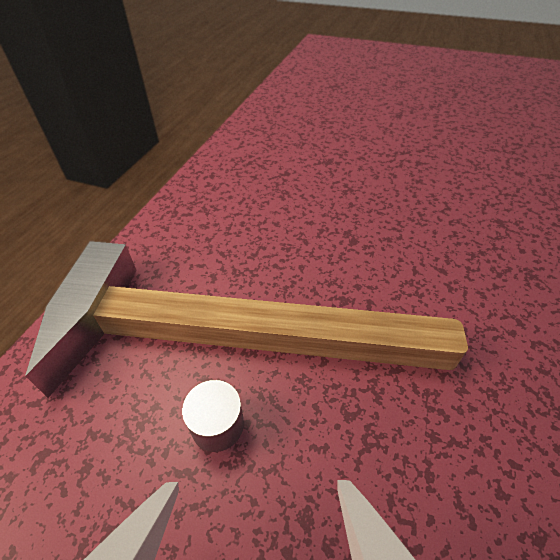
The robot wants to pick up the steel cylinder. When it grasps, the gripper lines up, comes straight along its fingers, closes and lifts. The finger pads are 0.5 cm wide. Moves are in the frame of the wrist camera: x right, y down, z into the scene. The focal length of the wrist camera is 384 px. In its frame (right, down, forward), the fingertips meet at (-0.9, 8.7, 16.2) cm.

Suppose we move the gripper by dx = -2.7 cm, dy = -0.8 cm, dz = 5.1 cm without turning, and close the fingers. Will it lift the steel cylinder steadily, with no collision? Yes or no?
Yes

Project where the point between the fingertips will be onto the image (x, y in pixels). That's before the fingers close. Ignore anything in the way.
(213, 422)

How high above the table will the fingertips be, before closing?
1.4 cm

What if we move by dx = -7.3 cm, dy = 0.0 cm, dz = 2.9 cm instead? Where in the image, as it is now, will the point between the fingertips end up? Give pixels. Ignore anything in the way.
(115, 454)

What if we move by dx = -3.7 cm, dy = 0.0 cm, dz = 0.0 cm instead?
(171, 485)

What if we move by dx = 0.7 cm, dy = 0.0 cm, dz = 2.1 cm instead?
(274, 462)

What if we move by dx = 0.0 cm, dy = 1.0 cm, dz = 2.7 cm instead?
(261, 475)

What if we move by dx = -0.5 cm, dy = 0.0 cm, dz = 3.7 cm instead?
(253, 447)

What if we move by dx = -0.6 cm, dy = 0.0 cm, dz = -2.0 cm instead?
(239, 514)

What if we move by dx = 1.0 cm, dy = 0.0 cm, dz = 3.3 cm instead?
(281, 450)
